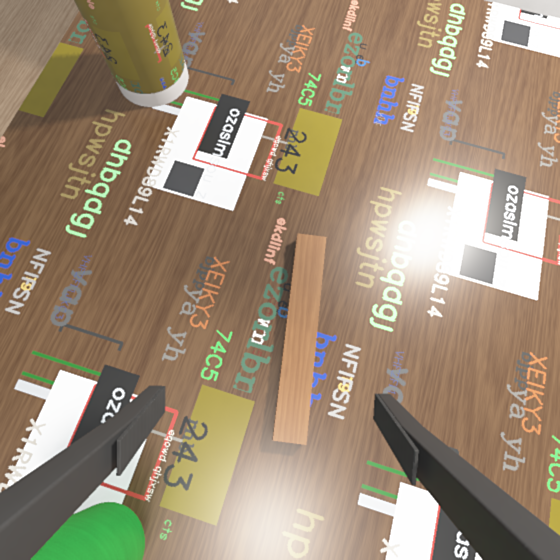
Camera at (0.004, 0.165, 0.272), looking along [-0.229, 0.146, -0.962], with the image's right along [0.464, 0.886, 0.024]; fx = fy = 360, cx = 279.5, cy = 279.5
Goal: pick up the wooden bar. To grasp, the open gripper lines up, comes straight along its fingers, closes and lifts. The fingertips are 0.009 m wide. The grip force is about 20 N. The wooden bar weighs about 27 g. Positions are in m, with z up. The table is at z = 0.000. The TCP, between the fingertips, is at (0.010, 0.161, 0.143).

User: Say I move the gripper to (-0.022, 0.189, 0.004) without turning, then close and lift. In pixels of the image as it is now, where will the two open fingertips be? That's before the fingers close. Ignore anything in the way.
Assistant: (236, 331) and (331, 334)

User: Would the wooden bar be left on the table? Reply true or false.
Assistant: false
